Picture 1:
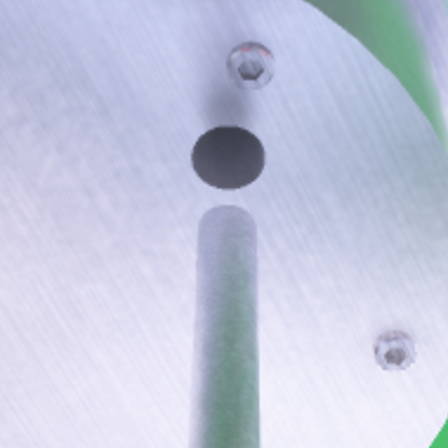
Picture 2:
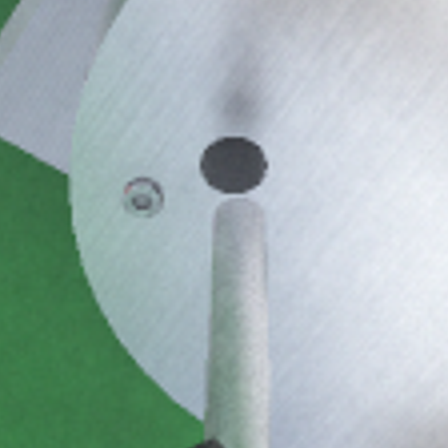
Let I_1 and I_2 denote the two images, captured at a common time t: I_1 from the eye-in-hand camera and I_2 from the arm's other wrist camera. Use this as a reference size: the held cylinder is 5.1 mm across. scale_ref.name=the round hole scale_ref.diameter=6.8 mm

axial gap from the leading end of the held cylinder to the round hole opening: 10.7 mm
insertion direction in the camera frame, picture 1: [0.01, -0.47, 0.88]
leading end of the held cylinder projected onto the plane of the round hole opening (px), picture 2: (240, 162)
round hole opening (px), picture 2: (233, 165)
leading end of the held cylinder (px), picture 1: (227, 229)

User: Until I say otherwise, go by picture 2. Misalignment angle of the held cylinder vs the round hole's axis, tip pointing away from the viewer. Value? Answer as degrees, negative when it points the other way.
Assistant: 0
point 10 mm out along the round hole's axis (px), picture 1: (227, 217)
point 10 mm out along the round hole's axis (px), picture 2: (232, 220)
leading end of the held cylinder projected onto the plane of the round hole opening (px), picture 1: (228, 165)
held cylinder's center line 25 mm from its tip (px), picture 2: (237, 393)
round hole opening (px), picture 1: (228, 158)
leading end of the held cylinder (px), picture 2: (239, 220)
